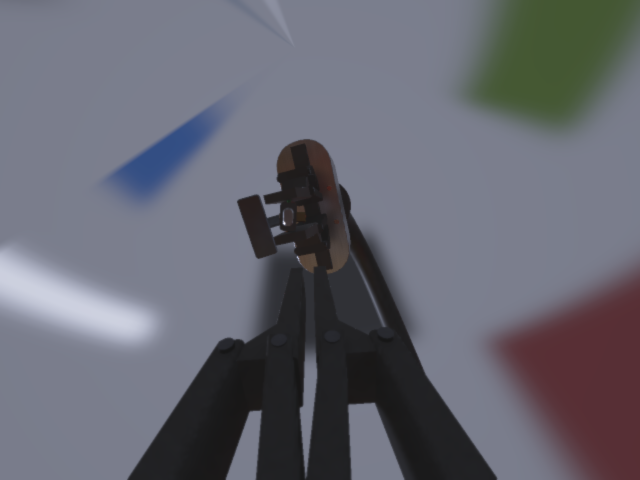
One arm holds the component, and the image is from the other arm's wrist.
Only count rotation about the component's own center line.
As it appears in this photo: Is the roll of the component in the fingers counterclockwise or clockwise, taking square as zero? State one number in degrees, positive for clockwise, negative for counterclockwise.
15
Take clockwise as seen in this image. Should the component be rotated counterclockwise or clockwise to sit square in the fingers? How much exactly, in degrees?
Counterclockwise, 15°
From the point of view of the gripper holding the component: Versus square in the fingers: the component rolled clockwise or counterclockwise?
Counterclockwise
